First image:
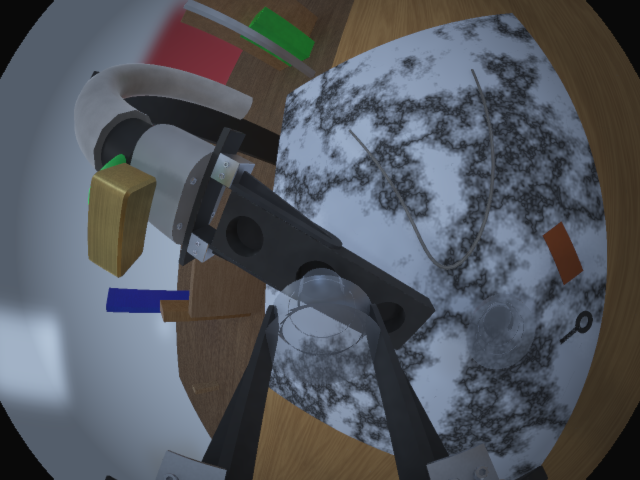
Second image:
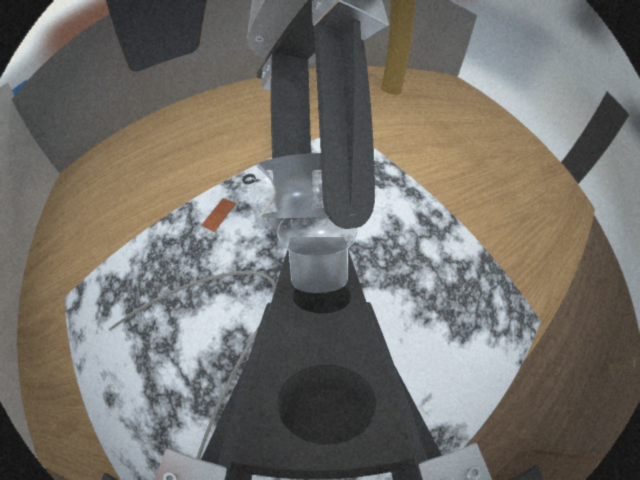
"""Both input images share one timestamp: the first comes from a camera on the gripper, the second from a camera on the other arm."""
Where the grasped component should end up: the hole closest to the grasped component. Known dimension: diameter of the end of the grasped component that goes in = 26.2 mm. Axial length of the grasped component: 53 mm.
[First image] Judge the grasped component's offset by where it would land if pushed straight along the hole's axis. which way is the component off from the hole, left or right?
right
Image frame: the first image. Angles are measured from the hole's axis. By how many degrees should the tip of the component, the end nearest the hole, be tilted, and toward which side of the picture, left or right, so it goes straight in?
9° to the right
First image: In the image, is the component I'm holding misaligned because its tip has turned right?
No
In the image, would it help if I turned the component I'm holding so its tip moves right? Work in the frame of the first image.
Yes
